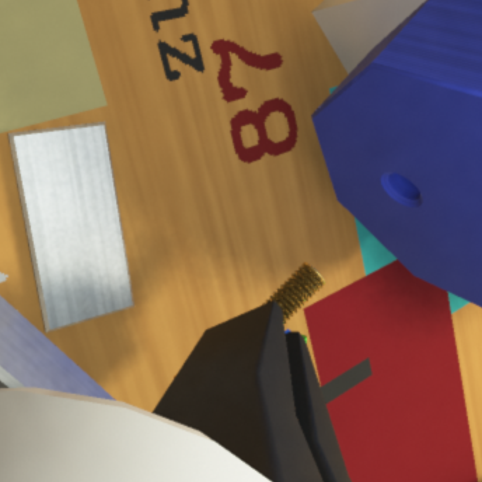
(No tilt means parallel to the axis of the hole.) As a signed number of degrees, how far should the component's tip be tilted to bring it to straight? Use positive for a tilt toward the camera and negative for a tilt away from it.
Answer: -9°
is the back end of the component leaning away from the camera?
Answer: yes
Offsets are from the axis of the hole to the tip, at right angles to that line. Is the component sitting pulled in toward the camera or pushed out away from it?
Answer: Pushed out away from the camera, 3.2 mm.
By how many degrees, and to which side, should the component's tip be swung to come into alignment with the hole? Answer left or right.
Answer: 6 degrees, left
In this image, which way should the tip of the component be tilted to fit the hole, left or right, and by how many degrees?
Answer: Left, 6 degrees
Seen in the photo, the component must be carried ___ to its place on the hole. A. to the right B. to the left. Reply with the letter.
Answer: A
